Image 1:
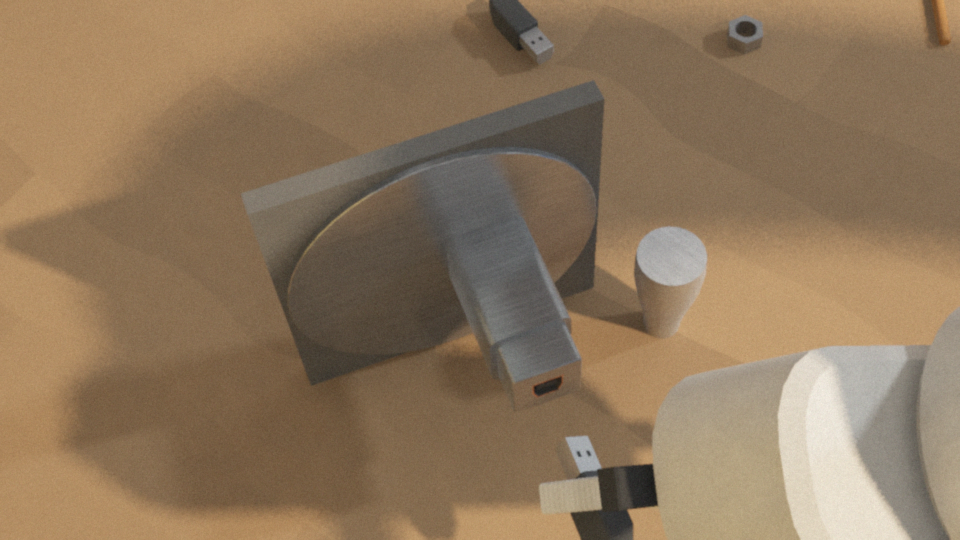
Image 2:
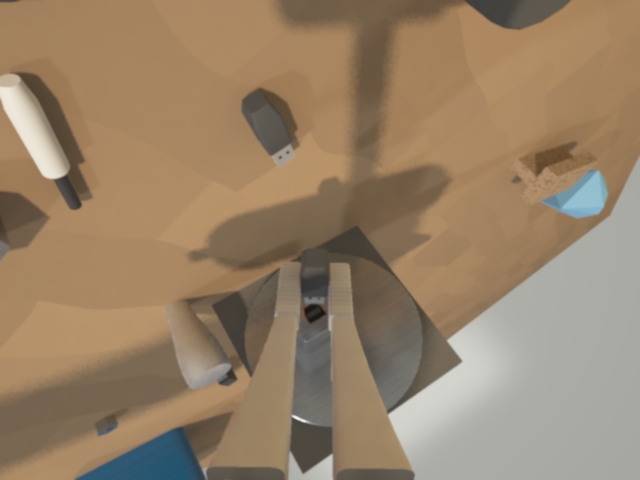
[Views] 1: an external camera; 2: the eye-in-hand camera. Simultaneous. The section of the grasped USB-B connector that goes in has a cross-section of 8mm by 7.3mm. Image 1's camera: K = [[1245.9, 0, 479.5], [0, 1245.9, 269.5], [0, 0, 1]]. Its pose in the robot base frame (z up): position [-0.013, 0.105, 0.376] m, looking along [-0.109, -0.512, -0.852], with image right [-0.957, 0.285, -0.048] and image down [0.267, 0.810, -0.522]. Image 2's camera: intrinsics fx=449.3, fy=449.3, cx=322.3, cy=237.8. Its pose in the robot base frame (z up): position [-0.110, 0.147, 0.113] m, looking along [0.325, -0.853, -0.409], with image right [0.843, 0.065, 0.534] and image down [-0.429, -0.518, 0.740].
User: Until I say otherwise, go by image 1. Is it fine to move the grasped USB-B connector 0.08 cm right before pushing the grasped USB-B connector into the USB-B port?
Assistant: Not yet. Twist the grasped USB-B connector 33° counterclockwise, as seen from its tail end. Then make that move, and slide it straight in.
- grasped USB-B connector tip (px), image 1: x=569, y=442
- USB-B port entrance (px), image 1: x=547, y=386
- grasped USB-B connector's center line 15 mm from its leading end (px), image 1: x=589, y=490
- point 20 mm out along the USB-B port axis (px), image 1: x=574, y=446
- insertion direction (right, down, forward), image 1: [-0.35, -0.79, 0.50]
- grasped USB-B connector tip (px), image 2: x=314, y=295
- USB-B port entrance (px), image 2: x=313, y=312
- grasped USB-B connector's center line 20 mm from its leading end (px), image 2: x=315, y=275
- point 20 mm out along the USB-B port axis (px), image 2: x=313, y=295
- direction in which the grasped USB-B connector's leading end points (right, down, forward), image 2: [-0.02, 0.50, 0.87]
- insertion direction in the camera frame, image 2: [-0.01, 0.49, 0.87]
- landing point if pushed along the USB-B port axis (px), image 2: x=314, y=310
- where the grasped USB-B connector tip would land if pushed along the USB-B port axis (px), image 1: x=545, y=388
